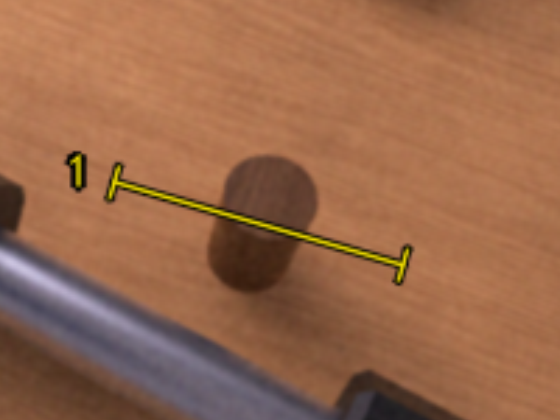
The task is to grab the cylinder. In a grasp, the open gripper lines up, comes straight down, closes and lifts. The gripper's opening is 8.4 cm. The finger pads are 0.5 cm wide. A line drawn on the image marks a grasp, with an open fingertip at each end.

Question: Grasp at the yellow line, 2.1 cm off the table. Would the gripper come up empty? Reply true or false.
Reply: false
